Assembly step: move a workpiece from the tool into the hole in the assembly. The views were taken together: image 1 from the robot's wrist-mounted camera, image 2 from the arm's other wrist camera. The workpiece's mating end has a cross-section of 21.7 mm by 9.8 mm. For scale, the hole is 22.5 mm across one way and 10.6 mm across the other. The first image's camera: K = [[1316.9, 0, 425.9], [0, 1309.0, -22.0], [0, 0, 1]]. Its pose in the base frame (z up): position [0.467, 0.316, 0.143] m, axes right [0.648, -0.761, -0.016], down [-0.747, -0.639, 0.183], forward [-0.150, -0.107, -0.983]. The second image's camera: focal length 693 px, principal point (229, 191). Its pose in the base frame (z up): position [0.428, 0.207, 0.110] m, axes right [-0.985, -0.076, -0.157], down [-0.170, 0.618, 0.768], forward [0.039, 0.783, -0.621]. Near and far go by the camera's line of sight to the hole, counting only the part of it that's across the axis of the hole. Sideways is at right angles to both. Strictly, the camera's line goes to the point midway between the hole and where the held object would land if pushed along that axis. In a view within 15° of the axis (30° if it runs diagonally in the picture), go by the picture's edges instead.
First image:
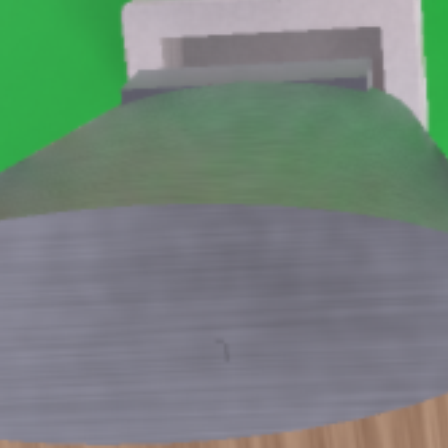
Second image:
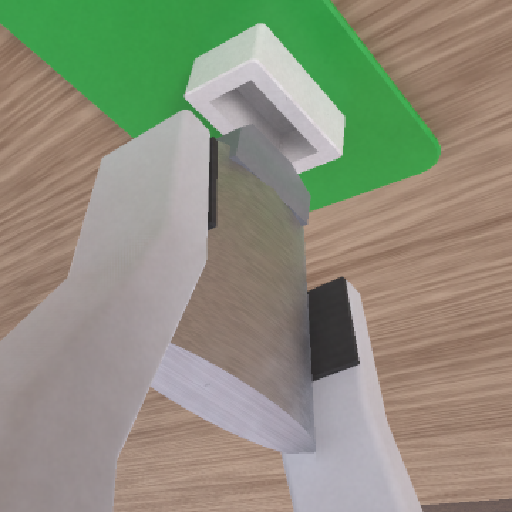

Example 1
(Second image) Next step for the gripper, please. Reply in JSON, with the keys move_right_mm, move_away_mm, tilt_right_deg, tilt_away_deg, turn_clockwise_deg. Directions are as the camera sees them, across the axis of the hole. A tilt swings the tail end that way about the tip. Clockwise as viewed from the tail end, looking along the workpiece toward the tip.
{"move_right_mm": 0.0, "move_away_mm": 0.0, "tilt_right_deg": 0, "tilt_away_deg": 0, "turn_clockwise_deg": 0}
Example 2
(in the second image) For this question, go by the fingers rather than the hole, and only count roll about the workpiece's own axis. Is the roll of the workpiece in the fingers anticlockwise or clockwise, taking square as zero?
anticlockwise
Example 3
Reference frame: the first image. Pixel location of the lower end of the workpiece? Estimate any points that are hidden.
(267, 97)
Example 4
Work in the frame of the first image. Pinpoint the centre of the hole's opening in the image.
(274, 82)
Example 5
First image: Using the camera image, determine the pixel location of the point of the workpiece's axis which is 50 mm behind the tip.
(156, 320)
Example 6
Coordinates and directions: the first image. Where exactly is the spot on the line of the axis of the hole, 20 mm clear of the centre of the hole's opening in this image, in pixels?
(245, 141)
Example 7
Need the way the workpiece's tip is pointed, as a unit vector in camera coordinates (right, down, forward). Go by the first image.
[0.02, -0.18, 0.98]
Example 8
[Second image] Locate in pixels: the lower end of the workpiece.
(260, 148)
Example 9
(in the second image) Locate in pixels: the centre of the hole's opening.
(264, 127)
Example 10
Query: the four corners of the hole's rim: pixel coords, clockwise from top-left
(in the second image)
(208, 101), (251, 80), (318, 152), (276, 168)
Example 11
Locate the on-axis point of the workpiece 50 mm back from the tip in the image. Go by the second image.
(217, 392)
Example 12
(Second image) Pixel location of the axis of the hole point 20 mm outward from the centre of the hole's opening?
(250, 205)
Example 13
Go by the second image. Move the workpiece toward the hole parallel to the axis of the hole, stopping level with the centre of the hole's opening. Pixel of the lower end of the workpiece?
(264, 127)
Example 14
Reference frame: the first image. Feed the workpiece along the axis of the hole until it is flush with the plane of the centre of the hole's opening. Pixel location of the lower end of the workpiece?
(274, 82)
